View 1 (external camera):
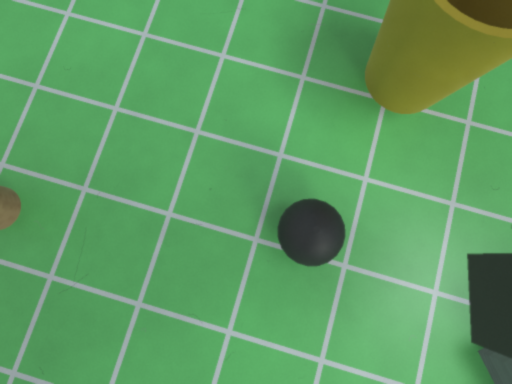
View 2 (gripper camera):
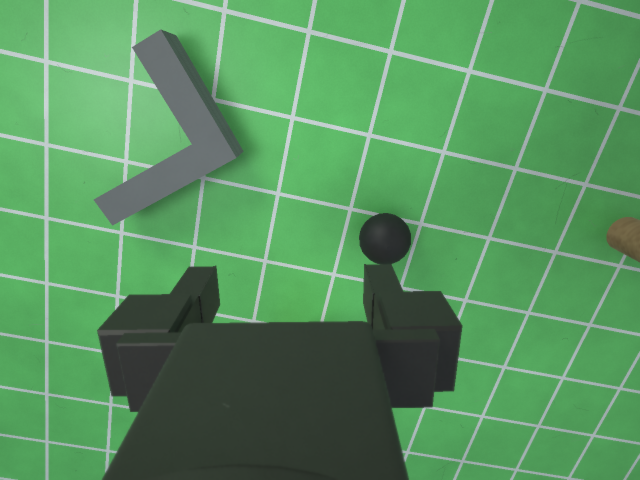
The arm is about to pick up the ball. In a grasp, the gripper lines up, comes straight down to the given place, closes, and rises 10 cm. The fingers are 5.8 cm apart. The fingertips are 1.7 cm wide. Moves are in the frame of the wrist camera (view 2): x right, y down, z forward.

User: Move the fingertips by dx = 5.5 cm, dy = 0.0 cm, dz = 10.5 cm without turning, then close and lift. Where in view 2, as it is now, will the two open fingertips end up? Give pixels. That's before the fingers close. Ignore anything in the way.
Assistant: [341, 267] and [430, 266]

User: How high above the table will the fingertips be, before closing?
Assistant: 2.4 cm

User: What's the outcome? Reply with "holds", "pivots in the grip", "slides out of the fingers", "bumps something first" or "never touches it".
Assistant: slides out of the fingers

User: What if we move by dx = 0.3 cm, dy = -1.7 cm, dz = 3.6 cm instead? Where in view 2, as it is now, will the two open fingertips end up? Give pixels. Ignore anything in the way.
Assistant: [243, 242] and [362, 240]

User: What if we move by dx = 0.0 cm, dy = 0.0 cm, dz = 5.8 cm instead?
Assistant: [244, 273] and [352, 272]

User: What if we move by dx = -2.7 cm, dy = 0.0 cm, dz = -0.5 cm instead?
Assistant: [145, 286] and [295, 285]

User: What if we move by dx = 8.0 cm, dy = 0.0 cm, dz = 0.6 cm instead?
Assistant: [415, 283] and [554, 282]

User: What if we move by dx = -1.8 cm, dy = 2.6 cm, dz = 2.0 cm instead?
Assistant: [189, 339] and [318, 337]

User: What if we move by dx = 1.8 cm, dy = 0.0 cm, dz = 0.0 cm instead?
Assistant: [263, 285] and [408, 283]

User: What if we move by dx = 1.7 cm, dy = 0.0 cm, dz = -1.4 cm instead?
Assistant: [255, 289] and [413, 287]

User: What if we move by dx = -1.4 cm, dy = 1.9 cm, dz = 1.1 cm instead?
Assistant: [192, 326] and [328, 324]
